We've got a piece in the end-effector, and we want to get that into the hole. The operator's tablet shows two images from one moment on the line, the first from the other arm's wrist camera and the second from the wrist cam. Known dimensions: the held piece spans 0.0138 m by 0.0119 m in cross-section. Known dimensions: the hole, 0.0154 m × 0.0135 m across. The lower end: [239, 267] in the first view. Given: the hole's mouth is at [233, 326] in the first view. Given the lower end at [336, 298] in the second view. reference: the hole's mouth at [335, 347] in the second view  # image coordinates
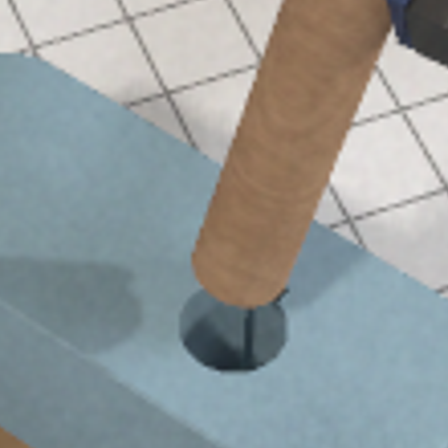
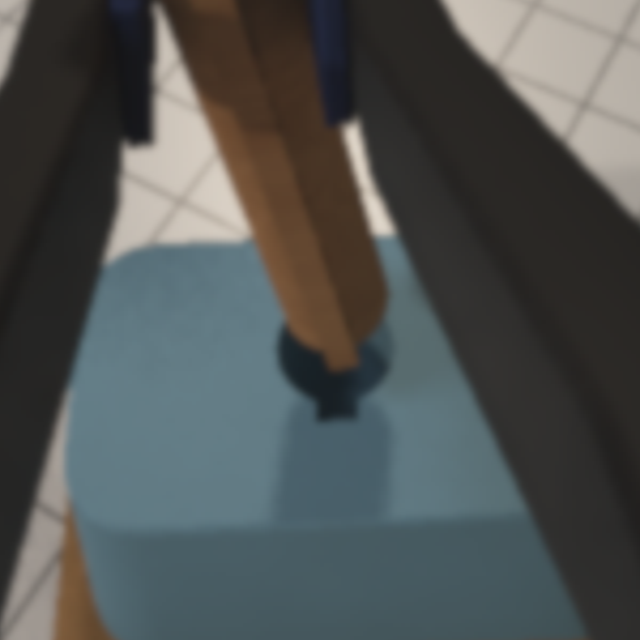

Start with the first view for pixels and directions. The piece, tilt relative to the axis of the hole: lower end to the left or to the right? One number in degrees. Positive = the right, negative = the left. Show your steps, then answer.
Lower end at [239, 267]
30 mm back along its center line: [297, 115]
If it were straight, that would be at [248, 115]
The difference has a component of 49.2 px to the right
At about 9.01 px/mm, that's 49.2 / 9.01 = 5.5 mm
Its back end leans asin(5.5 / 30) = 11° that way, so its lower end points to the left
Answer: -11
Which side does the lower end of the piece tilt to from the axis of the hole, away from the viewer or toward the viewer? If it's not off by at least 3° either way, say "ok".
ok
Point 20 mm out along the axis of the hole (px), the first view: [238, 233]
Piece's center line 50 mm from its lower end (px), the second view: [249, 47]
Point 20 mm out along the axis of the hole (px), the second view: [332, 245]
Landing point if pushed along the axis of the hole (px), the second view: [337, 355]
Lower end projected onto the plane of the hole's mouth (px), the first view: [236, 320]
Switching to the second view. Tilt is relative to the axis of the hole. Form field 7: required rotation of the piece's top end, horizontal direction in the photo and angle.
Right, 8°
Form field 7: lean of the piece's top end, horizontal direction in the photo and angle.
Left, 8°
